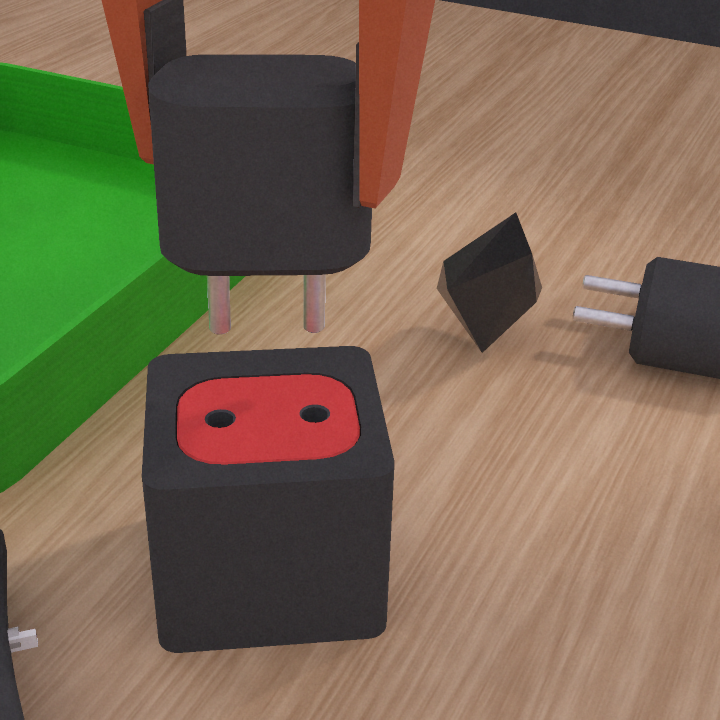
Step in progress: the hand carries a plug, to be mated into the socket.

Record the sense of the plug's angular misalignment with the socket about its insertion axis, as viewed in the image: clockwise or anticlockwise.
clockwise
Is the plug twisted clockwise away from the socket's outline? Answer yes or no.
Yes
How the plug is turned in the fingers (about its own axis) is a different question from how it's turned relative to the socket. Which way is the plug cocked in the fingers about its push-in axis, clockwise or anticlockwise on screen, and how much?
anticlockwise, 26°
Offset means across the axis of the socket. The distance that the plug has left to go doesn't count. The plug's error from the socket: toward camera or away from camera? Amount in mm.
Away from camera, 11 mm.
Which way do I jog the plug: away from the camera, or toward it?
toward
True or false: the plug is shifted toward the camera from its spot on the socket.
False
